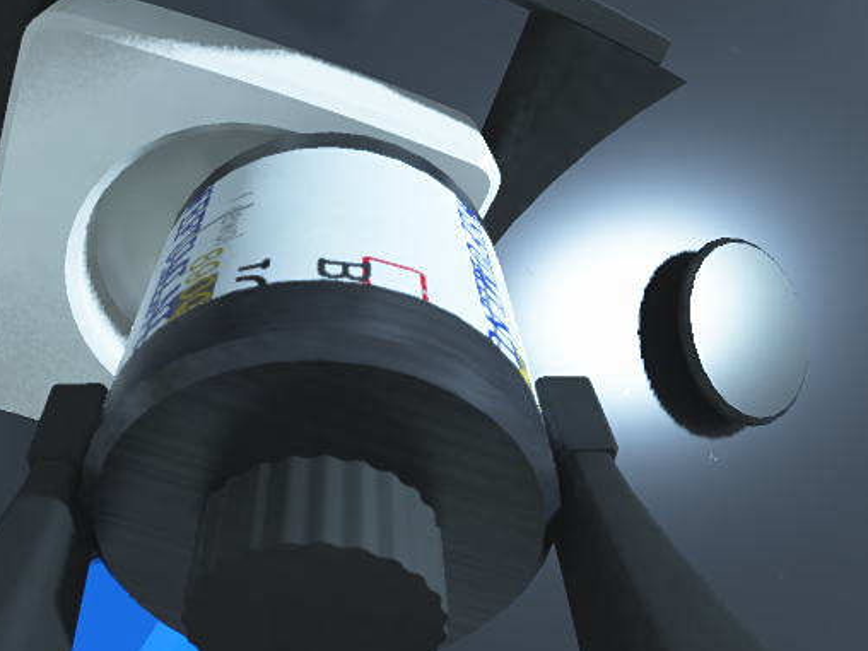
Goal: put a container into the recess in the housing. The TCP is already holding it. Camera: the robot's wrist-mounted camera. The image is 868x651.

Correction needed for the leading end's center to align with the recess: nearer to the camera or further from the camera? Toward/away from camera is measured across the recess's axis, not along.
further

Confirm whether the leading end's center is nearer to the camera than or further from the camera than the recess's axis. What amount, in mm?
7.8 mm nearer

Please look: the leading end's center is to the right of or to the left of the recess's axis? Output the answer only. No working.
right

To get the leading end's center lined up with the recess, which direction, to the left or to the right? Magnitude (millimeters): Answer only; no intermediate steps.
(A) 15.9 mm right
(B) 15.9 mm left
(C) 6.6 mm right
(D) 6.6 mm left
B

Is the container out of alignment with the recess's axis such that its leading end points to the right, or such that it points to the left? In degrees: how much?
2 degrees right
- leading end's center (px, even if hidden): [329, 284]
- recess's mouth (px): [238, 290]
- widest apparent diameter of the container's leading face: 307 px
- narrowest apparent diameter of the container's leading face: 264 px
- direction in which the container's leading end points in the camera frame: [0.03, -0.63, 0.77]
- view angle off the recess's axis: 31 degrees
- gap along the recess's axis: 9.4 mm
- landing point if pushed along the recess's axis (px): [328, 258]
